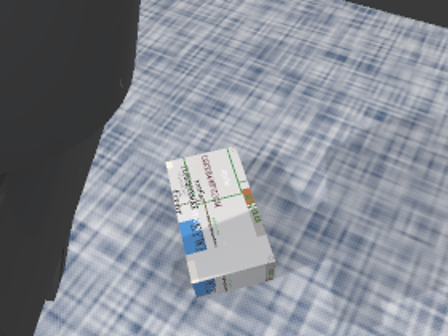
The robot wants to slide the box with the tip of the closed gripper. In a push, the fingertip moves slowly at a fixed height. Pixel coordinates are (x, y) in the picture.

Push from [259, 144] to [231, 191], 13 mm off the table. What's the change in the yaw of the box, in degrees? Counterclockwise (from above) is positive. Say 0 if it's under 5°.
15
